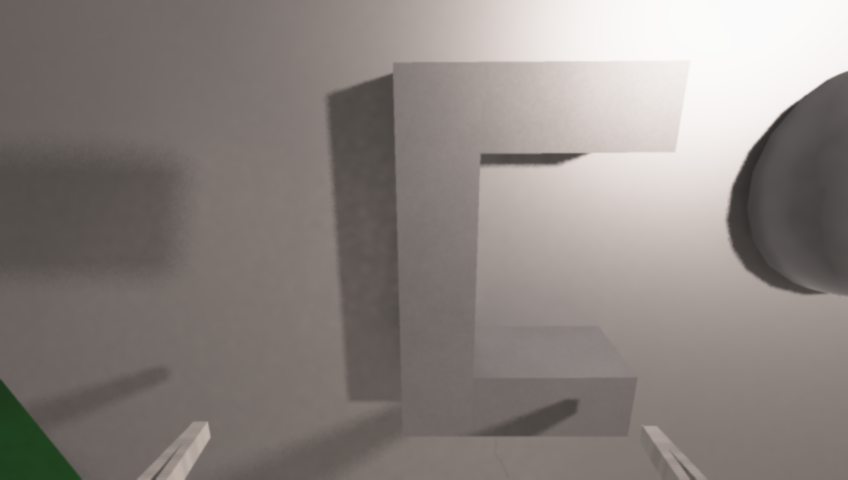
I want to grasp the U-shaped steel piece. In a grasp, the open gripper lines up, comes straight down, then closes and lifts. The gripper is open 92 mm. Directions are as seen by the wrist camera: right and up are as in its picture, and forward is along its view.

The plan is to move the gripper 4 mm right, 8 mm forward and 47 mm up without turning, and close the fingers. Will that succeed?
Yes.
